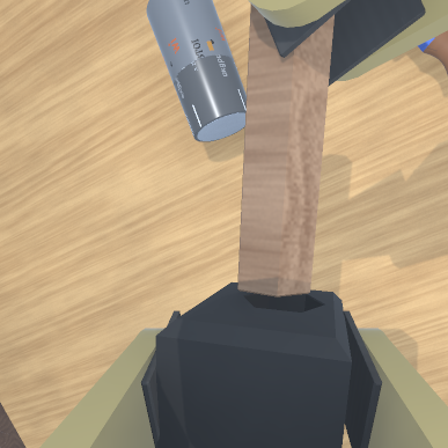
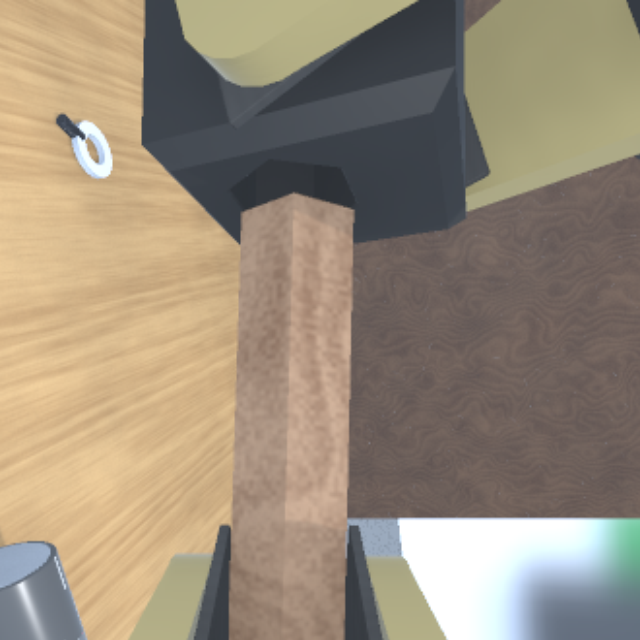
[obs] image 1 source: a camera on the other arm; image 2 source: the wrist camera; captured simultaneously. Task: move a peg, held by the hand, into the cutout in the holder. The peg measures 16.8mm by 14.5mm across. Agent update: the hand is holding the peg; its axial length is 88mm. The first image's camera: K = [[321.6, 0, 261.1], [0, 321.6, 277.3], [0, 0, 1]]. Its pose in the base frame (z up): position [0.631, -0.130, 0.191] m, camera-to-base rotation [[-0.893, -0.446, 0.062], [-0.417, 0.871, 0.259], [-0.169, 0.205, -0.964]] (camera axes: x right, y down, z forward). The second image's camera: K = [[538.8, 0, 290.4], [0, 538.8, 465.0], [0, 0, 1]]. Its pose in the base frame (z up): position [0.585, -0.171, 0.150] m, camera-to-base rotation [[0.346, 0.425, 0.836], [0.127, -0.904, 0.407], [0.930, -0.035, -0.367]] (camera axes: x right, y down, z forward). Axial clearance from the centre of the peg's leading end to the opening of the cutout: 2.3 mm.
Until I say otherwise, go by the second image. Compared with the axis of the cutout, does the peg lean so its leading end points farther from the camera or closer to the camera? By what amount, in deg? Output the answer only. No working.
0 degrees

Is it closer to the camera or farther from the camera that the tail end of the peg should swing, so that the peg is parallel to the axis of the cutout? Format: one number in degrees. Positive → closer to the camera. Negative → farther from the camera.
0

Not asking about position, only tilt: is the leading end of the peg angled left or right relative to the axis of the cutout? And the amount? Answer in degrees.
Right, 1 degree

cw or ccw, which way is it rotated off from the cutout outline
cw

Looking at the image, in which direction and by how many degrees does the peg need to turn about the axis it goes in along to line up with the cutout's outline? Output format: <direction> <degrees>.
counterclockwise 14

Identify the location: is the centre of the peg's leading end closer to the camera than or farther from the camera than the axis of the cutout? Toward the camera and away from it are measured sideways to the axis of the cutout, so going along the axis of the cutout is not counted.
Farther

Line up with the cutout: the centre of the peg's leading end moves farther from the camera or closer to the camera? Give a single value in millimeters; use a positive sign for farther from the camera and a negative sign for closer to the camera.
-2.4
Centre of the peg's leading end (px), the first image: [272, 288]
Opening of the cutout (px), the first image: [283, 300]
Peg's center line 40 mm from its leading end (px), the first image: [285, 82]
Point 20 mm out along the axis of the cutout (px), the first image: [289, 203]
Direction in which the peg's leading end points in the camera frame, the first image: [-0.06, 0.98, 0.18]
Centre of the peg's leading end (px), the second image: [299, 224]
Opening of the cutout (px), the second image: [294, 198]
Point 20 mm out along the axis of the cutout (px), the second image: [292, 347]
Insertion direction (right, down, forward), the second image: [0.01, -1.00, 0.05]
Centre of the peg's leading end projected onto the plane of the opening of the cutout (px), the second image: [299, 208]
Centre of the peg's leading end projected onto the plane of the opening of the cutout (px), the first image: [271, 298]
